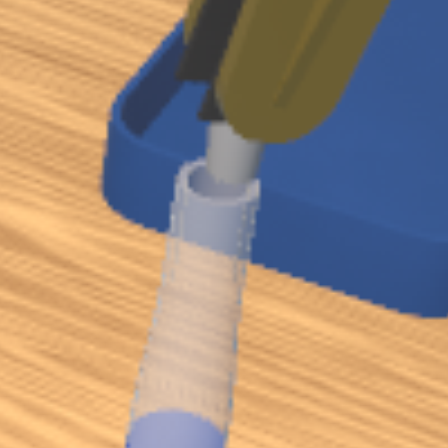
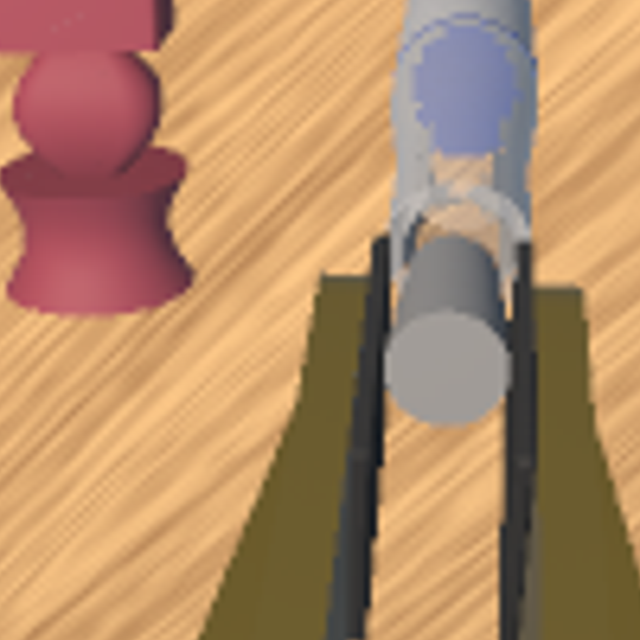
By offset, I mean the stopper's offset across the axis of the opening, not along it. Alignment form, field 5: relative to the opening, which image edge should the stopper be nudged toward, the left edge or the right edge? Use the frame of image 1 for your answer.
Left edge
